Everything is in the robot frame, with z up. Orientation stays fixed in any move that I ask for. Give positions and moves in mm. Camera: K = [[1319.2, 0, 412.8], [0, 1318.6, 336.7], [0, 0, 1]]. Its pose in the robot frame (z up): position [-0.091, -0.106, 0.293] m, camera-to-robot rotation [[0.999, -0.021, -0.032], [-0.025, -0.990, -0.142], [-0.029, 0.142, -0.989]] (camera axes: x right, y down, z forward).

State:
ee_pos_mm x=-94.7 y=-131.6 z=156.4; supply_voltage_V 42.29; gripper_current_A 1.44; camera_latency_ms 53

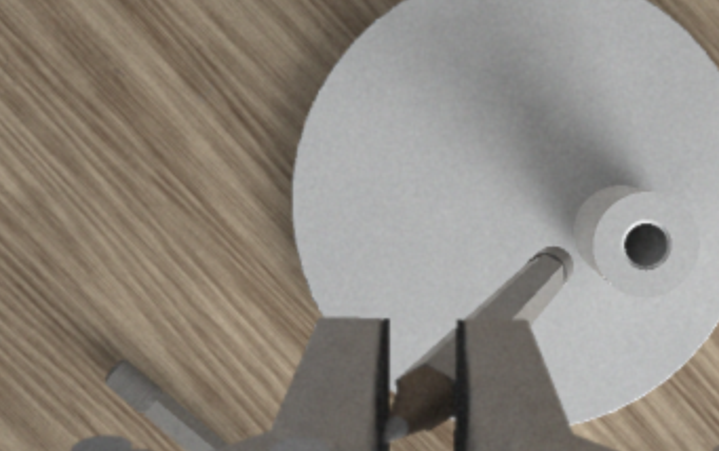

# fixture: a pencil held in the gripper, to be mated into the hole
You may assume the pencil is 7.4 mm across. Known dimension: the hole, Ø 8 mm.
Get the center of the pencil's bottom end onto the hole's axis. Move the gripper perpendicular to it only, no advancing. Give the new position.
x=-76.7 y=-129.0 z=156.4

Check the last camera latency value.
53 ms

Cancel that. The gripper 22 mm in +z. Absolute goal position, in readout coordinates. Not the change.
x=-94.7 y=-131.6 z=178.4
